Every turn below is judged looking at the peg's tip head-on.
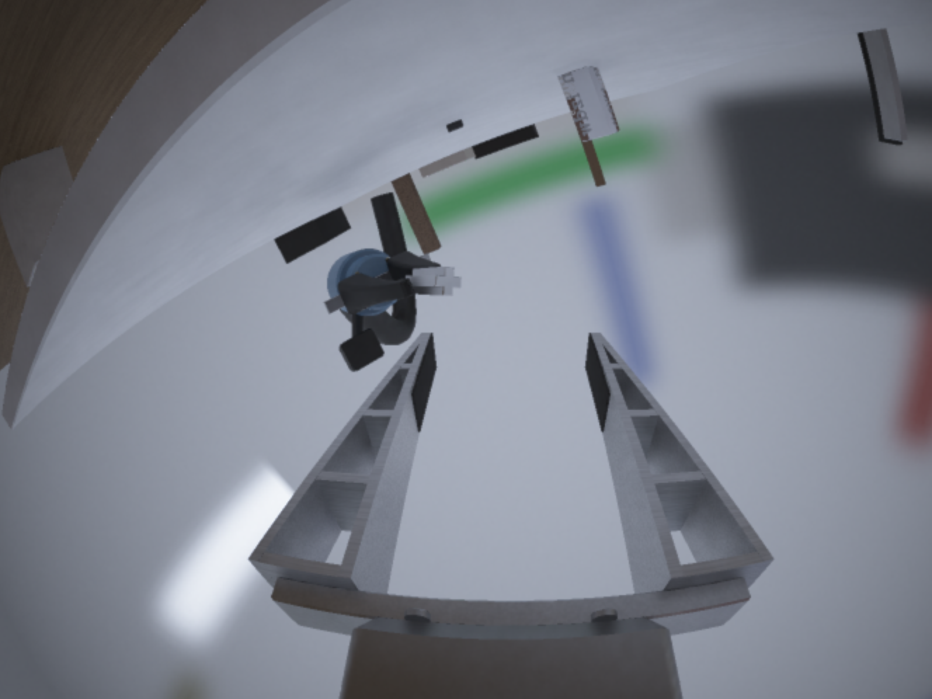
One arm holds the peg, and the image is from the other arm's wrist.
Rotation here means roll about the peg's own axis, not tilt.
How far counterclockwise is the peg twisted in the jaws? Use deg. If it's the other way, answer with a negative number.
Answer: -27.7
